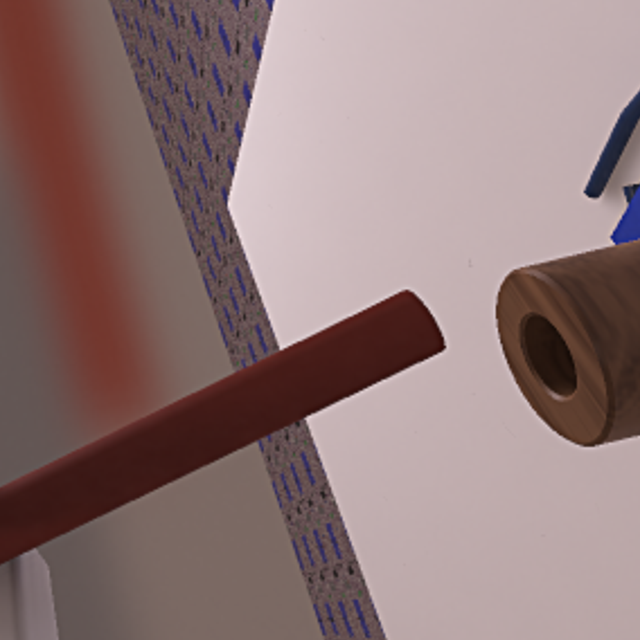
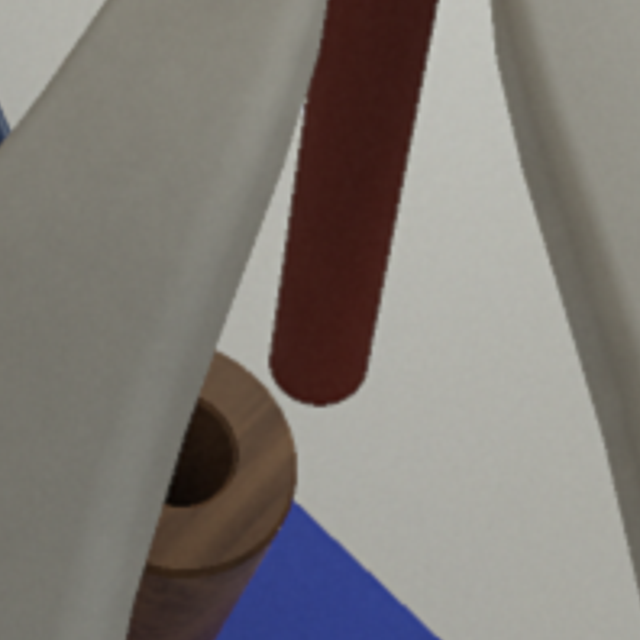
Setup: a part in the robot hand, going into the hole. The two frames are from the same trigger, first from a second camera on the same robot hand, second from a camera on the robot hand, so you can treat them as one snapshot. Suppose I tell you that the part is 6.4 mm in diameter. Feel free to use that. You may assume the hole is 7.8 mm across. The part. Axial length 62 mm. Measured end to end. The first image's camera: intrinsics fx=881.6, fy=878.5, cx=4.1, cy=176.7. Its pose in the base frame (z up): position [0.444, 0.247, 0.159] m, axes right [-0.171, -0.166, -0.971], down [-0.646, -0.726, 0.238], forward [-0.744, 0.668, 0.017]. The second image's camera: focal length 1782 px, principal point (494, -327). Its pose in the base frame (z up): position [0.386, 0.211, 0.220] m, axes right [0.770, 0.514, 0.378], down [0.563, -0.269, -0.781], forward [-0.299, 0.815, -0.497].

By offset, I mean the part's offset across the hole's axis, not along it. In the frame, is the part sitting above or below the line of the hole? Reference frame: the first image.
Above
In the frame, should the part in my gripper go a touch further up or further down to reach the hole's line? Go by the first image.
down
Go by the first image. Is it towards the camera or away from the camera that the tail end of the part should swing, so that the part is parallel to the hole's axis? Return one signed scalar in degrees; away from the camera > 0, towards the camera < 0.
-6
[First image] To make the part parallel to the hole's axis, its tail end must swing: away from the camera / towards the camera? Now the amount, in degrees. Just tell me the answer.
towards, 6 degrees
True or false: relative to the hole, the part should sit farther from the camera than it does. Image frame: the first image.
True
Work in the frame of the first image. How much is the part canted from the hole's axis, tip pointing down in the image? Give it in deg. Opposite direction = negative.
-12
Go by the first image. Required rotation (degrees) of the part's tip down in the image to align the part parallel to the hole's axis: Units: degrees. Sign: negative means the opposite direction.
+12
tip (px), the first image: (423, 320)
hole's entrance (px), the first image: (546, 356)
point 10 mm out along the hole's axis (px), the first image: (442, 381)
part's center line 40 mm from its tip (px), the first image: (41, 505)
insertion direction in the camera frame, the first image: [0.97, -0.24, -0.02]
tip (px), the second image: (318, 361)
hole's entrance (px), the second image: (176, 448)
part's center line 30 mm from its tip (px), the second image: (374, 26)
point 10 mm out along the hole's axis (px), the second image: (223, 357)
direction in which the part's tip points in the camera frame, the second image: [-0.16, 0.82, 0.55]
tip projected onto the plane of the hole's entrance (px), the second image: (266, 454)
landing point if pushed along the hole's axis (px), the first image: (533, 293)
